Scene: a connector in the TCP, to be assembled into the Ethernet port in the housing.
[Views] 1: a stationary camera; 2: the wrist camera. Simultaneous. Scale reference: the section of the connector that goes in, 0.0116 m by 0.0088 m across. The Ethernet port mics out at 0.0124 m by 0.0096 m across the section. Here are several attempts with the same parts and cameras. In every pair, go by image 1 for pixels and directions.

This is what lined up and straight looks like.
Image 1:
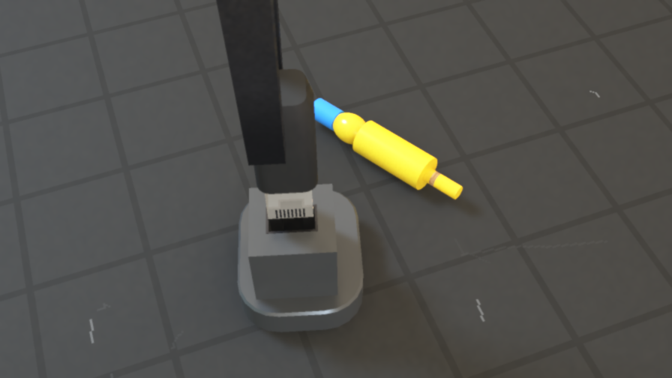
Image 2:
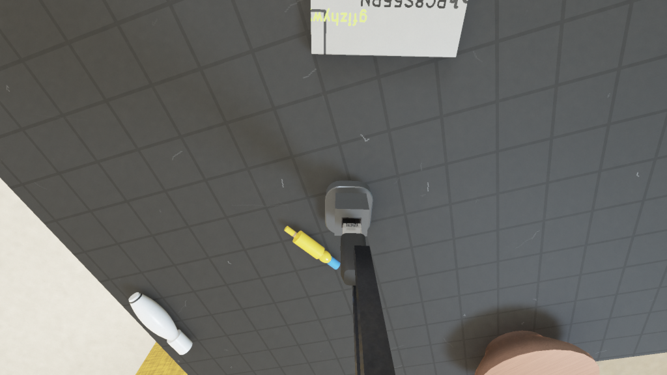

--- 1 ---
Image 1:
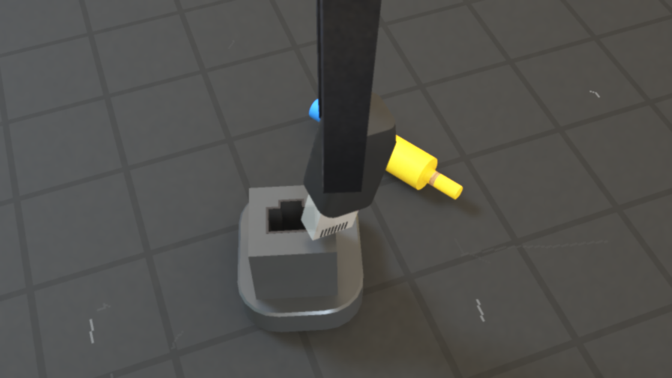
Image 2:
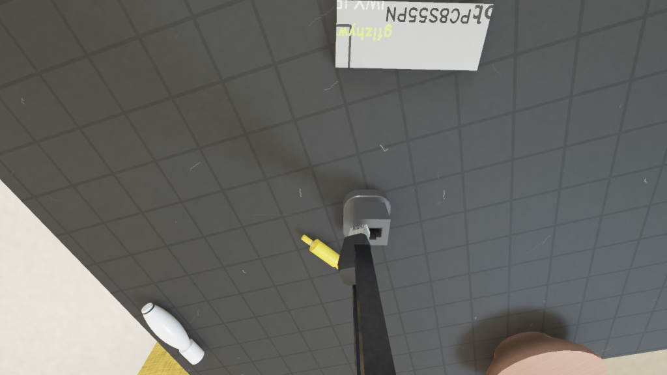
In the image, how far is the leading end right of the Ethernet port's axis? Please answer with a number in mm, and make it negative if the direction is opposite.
+9.0
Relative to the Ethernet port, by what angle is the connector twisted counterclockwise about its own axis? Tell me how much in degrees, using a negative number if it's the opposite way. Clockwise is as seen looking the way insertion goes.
+24
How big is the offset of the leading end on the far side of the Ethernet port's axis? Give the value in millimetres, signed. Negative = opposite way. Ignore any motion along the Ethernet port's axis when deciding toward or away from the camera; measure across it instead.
-4.8
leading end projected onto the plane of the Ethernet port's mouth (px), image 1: (326, 231)

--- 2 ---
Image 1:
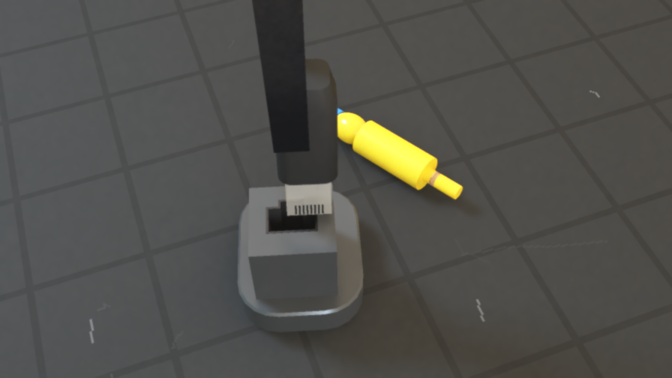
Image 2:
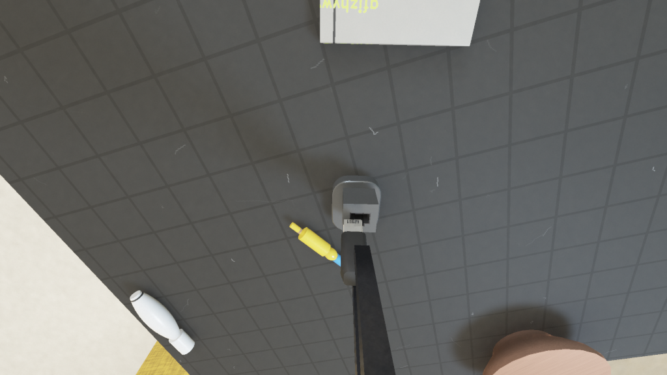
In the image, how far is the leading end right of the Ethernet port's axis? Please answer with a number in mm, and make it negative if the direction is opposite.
+4.9
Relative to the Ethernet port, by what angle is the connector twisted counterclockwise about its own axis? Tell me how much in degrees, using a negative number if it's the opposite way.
0
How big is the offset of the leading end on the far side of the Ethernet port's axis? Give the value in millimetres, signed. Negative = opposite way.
+2.3
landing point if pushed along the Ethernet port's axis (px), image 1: (309, 210)

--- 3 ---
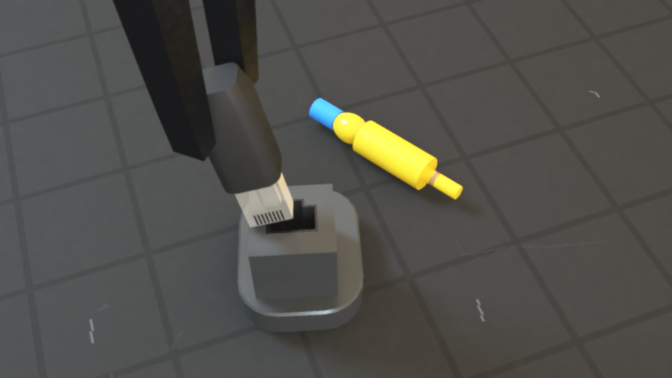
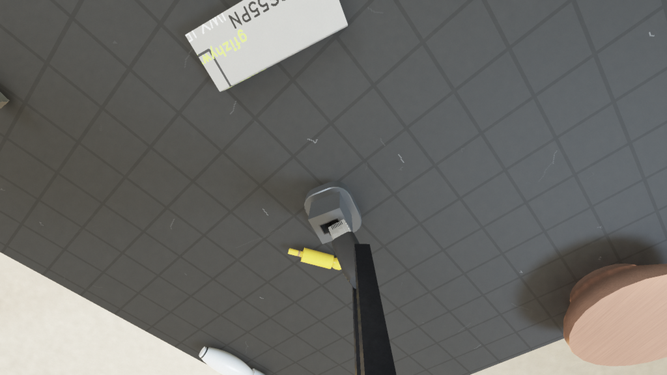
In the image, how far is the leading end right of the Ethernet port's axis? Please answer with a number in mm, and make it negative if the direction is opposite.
-5.0
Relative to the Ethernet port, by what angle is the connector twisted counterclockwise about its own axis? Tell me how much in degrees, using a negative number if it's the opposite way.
0
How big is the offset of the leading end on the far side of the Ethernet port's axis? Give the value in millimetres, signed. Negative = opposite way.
+0.7
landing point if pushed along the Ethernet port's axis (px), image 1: (272, 219)

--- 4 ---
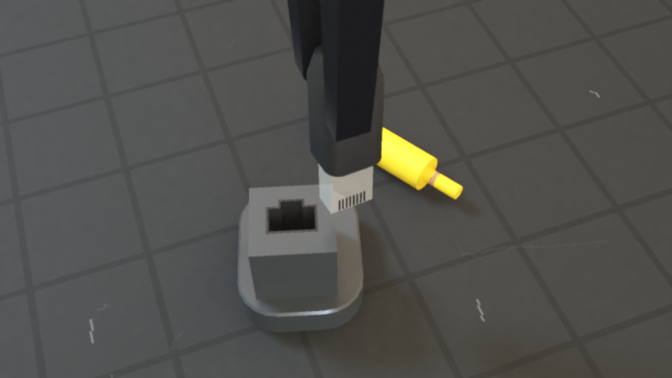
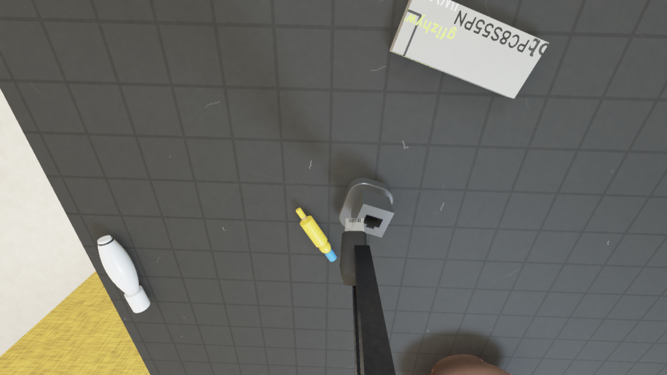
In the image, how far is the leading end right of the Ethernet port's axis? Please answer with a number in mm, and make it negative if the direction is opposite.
+14.3
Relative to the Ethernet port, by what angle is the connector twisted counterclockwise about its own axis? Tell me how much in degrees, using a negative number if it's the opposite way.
+24
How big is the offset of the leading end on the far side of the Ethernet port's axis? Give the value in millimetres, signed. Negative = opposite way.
-1.2
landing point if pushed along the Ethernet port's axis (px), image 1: (345, 220)
